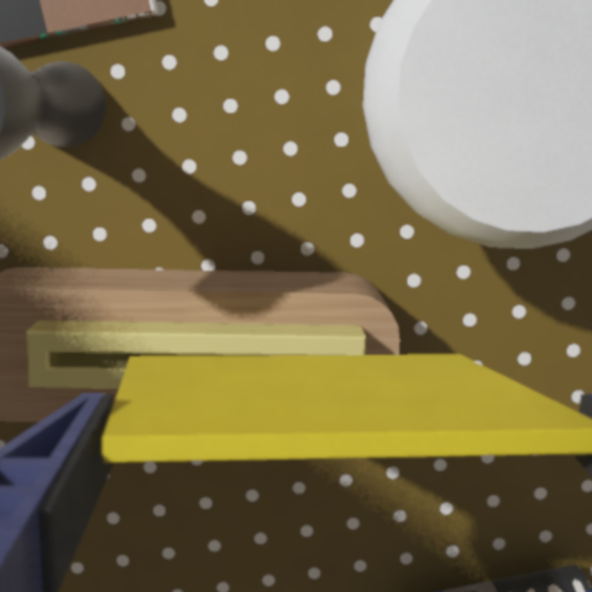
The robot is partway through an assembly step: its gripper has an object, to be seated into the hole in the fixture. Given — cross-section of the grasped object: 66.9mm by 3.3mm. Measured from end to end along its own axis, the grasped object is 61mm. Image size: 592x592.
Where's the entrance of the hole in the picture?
(196, 362)
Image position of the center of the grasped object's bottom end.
(298, 363)
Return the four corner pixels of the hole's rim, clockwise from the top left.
(48, 352), (343, 357), (343, 372), (48, 368)
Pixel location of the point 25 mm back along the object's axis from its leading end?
(318, 388)
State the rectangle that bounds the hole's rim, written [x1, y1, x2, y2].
[48, 352, 343, 372]
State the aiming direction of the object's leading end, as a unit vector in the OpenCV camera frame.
[-0.10, -0.08, 0.99]
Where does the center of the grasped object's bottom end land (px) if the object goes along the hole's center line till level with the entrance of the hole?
(294, 335)
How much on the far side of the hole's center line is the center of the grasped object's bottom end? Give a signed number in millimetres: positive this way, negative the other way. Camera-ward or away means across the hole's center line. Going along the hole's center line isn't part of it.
-8.6
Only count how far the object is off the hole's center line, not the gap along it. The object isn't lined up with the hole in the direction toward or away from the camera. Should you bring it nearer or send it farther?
Farther
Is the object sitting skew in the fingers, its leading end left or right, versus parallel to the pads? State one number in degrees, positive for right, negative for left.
-6
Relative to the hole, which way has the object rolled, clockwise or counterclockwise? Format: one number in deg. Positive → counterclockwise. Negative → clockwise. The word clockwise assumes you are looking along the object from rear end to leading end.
0
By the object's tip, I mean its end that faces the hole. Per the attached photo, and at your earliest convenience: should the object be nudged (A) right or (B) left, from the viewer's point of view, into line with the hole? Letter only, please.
B
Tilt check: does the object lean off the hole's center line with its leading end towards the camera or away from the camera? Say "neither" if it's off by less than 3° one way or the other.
Away
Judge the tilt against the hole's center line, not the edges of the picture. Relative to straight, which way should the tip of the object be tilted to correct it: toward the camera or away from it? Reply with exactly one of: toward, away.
toward
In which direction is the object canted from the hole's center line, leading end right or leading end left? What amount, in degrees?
5° left
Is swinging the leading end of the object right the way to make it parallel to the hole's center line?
Yes
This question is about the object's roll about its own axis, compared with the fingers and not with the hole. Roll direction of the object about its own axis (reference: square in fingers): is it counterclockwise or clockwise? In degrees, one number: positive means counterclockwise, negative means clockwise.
-1
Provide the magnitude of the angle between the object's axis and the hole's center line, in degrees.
9
